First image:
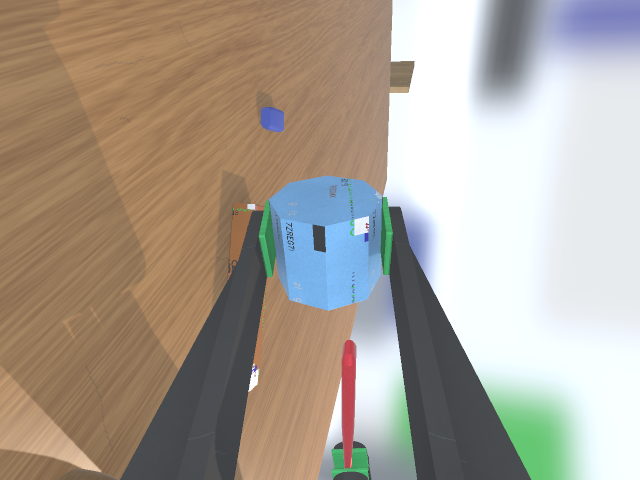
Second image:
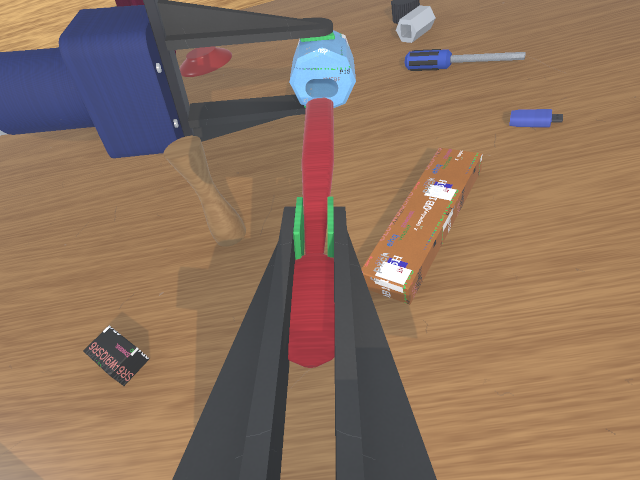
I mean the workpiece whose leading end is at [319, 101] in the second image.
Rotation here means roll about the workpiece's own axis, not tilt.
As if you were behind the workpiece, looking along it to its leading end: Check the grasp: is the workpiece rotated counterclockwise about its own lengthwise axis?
Yes
